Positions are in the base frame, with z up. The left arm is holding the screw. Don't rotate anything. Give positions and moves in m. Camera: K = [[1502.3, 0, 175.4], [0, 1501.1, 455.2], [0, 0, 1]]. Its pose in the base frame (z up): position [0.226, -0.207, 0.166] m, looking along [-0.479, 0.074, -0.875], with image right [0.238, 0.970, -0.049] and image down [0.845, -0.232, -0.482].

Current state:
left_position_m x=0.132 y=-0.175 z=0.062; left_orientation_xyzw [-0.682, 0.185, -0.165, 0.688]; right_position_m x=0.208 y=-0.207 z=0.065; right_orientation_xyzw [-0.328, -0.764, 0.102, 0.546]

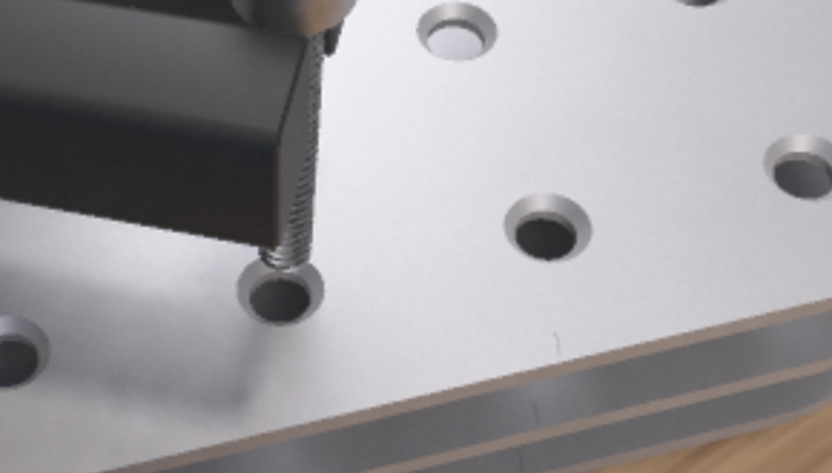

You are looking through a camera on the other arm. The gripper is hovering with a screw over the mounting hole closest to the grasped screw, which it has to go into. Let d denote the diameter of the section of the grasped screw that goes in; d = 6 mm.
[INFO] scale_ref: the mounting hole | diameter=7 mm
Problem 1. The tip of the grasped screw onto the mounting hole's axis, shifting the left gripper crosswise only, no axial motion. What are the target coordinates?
x=0.134 y=-0.176 z=0.062
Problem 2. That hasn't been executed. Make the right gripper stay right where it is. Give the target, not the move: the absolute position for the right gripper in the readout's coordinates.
x=0.208 y=-0.207 z=0.065
